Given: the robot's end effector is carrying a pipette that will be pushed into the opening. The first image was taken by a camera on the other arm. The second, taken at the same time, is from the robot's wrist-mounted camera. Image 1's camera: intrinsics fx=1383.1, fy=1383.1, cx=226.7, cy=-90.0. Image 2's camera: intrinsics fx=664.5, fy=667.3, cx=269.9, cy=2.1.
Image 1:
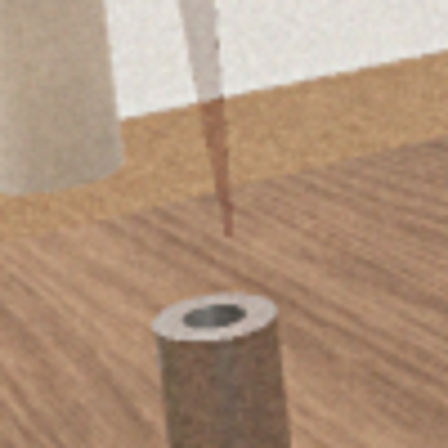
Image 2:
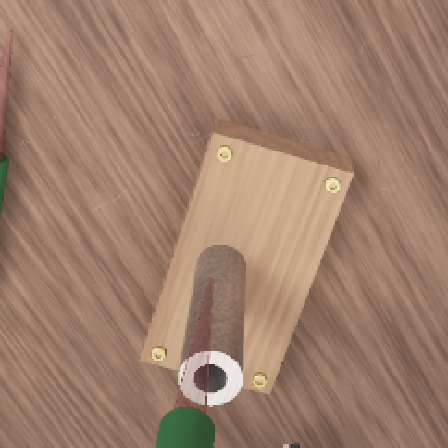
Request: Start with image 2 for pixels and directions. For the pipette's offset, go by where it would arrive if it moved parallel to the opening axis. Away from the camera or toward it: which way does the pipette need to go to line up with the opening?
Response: away

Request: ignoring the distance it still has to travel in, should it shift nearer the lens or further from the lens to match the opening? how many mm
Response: further from the lens, 30.8 mm

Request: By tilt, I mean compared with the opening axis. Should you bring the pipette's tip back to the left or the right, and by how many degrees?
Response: The left, 1.6°

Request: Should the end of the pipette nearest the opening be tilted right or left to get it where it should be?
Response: left
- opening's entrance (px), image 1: (214, 316)
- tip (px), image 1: (230, 237)
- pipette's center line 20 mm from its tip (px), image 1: (212, 114)
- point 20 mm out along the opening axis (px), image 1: (198, 174)
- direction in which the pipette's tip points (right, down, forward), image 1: [0.14, 0.99, 0.05]
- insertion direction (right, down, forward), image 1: [0.11, 0.99, 0.07]
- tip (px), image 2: (211, 279)
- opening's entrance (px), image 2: (210, 378)
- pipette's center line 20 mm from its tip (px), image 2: (202, 334)
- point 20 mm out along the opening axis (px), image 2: (204, 444)
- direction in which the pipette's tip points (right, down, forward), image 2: [0.01, -0.21, 0.98]
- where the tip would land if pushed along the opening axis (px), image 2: (211, 276)
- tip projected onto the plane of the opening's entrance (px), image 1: (230, 244)

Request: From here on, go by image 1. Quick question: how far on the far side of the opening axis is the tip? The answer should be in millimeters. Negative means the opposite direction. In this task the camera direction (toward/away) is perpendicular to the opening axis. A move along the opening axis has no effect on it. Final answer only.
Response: 30.7

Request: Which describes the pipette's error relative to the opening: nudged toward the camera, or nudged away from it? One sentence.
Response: It's nudged away from the camera.
